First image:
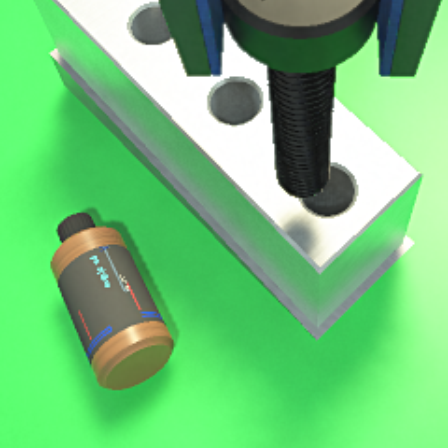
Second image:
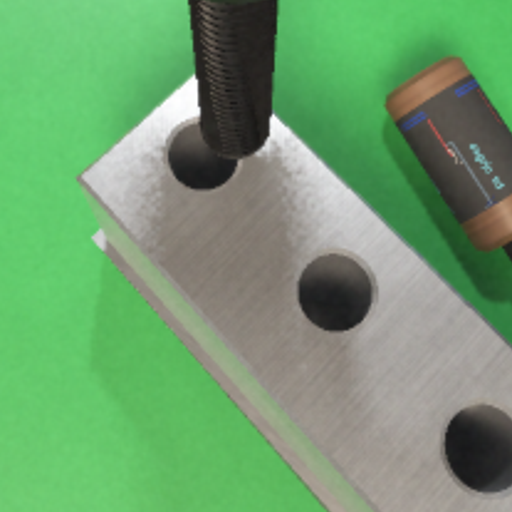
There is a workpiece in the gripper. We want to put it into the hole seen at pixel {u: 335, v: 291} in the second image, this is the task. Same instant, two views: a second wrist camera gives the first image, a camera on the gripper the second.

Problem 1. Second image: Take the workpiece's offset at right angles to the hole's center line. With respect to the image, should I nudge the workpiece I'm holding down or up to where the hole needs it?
down
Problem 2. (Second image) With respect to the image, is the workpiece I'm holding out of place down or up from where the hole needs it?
up
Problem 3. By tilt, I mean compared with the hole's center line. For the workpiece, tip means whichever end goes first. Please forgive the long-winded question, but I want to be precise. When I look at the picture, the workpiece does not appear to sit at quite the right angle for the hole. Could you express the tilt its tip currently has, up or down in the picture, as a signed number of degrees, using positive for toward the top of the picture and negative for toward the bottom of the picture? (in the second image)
-2°
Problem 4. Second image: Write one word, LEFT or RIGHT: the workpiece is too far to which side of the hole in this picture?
LEFT
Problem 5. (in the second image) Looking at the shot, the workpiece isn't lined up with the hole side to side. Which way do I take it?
Right
